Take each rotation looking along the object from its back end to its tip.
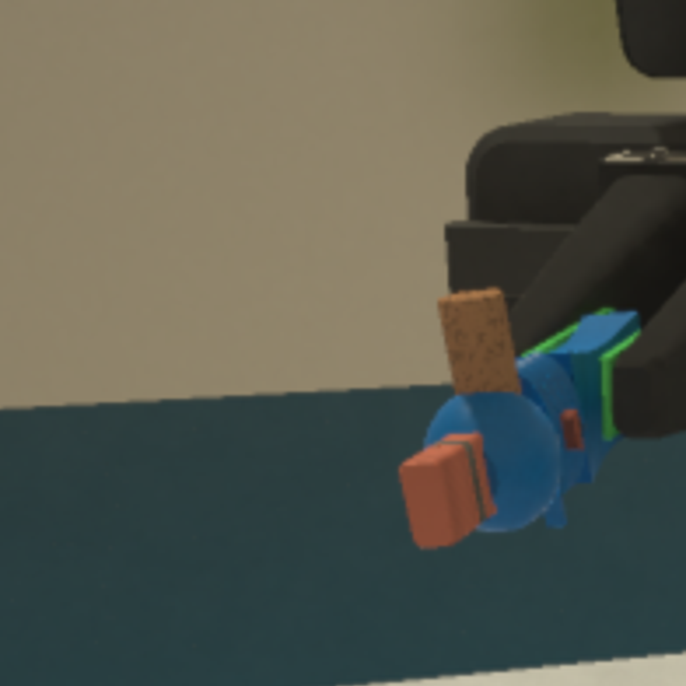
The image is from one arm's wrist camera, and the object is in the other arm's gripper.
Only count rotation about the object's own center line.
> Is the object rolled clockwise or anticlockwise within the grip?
clockwise
